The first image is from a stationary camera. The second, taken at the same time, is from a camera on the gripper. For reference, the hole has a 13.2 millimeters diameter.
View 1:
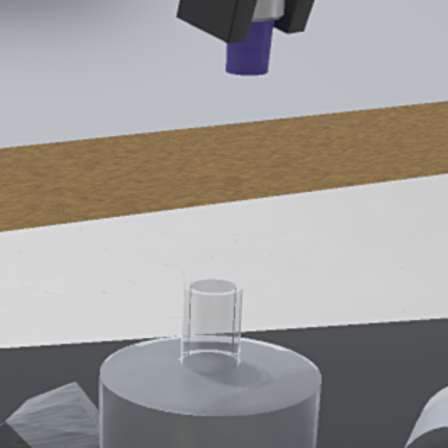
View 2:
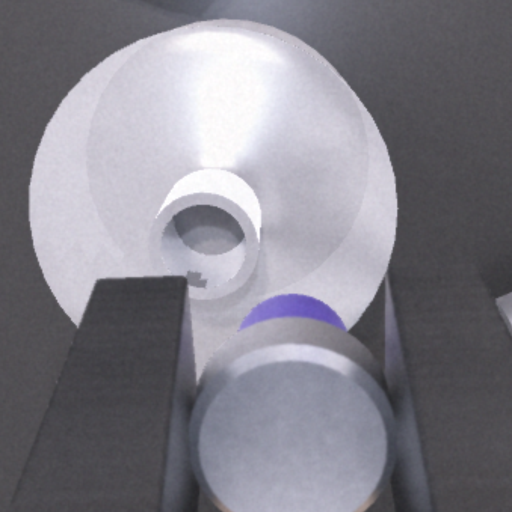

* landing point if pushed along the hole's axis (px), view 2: (286, 230)
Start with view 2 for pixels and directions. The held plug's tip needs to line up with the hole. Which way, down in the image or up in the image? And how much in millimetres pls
2 mm down
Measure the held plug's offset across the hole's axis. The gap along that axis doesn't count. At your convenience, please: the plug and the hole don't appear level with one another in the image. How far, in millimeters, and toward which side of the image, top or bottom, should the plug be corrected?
Toward the bottom, 2 mm
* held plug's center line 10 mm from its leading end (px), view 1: (249, 34)
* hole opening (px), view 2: (203, 246)
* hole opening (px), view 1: (213, 286)
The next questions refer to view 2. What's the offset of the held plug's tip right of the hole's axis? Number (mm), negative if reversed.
13
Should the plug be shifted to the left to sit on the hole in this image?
Yes
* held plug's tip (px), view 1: (246, 71)
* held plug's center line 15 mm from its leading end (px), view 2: (292, 406)
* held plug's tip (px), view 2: (292, 348)
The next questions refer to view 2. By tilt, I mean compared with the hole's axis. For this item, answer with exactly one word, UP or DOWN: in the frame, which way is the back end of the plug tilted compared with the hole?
DOWN
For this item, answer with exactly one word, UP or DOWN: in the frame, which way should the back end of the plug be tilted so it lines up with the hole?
UP
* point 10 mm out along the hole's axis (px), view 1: (214, 252)
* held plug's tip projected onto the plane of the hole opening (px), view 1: (236, 275)
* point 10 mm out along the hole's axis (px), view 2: (199, 261)
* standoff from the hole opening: 59 mm
